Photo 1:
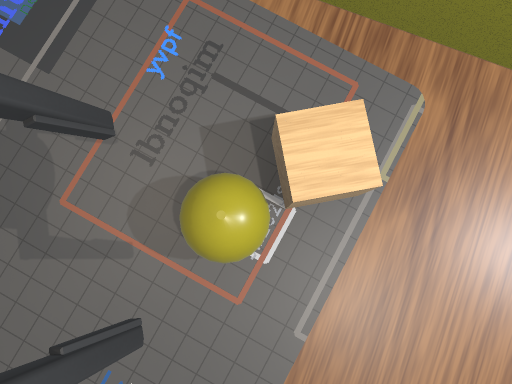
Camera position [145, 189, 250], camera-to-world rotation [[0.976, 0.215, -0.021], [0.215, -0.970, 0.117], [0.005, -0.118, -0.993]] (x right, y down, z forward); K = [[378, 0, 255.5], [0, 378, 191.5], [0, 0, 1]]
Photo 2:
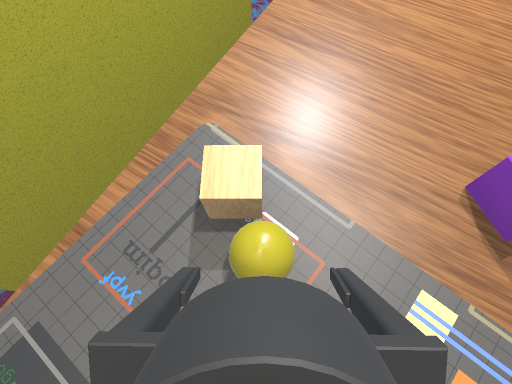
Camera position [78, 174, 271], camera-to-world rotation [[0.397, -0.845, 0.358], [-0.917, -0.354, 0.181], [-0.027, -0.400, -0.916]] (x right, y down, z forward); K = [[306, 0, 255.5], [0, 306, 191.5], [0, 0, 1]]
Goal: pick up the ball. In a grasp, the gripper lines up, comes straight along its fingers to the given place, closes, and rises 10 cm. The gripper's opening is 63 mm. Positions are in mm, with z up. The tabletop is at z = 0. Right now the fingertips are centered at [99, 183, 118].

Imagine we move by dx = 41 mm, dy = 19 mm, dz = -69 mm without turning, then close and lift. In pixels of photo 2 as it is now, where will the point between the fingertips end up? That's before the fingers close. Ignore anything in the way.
[262, 225]

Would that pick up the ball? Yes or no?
No
